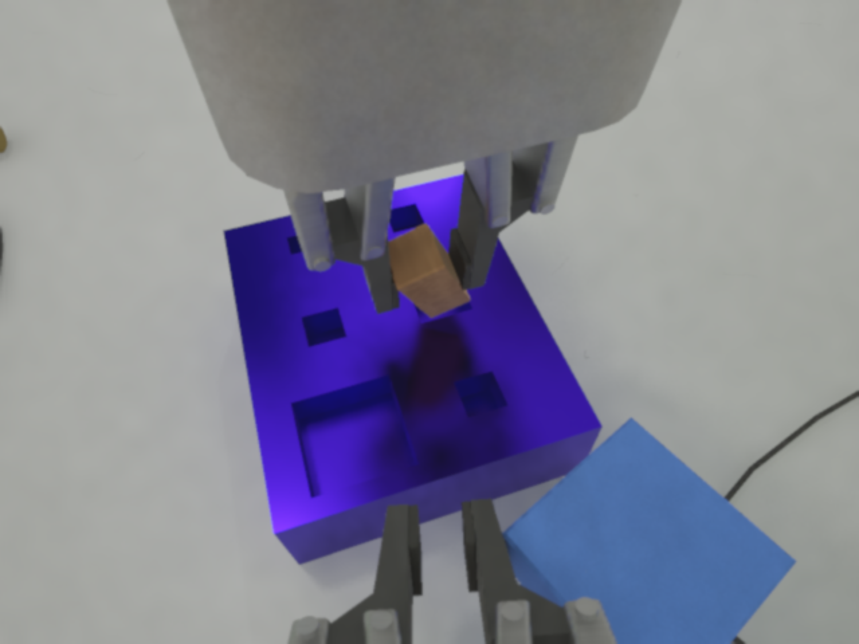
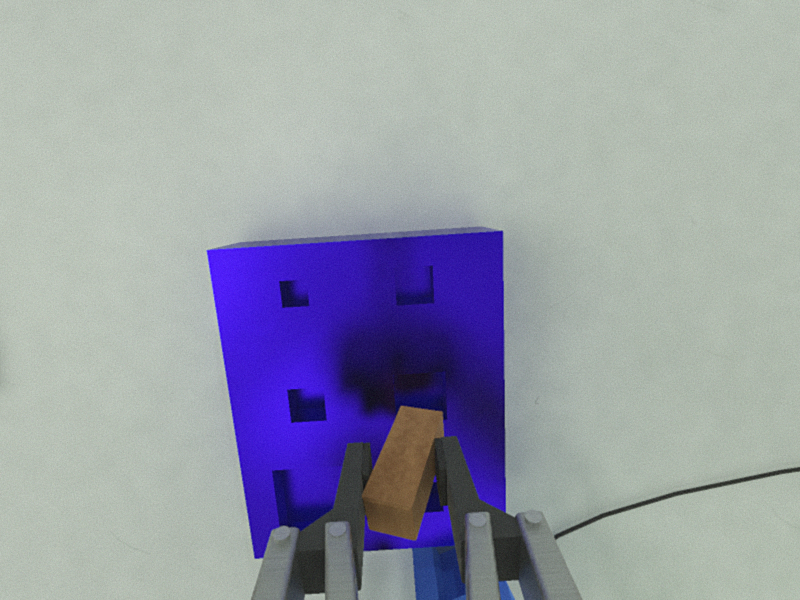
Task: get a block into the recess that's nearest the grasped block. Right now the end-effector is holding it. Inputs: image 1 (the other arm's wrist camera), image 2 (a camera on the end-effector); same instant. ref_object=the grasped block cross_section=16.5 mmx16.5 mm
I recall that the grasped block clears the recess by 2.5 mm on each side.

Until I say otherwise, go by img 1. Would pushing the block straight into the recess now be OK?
No. Swing the block's back end 14° right and 23° away from the camera, pivoting on its leading end. Shift the block 2 mm left and 6 mm away from the camera. Then guide it straight in.
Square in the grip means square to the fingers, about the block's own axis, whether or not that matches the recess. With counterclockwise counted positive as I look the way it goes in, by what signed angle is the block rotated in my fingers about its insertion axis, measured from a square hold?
3°
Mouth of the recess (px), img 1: (438, 295)
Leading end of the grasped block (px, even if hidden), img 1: (443, 290)
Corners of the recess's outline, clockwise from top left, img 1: (405, 283), (454, 270), (472, 309), (421, 323)
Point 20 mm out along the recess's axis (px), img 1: (438, 262)
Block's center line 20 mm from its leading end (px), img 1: (430, 276)
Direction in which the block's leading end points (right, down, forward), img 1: [0.26, 0.21, 0.94]
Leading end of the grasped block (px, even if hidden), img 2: (423, 423)
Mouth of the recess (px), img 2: (420, 397)
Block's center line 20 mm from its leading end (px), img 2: (409, 462)
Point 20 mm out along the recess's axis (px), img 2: (424, 420)
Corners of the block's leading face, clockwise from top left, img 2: (403, 406), (440, 411), (443, 439), (407, 433)
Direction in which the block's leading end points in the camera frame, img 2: [0.31, -0.50, 0.81]
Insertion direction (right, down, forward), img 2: [-0.02, -0.21, 0.98]
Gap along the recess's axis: 10 mm
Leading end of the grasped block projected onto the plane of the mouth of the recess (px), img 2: (421, 411)
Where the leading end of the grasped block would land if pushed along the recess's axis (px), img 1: (443, 307)
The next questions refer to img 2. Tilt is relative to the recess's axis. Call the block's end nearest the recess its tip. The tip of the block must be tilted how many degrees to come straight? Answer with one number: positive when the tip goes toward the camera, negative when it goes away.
-16°
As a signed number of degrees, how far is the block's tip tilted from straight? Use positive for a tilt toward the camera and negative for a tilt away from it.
+16°
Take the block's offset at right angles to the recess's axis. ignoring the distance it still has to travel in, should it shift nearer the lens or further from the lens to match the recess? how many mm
nearer the lens, 6 mm
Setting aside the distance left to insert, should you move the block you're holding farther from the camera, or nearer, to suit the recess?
Nearer
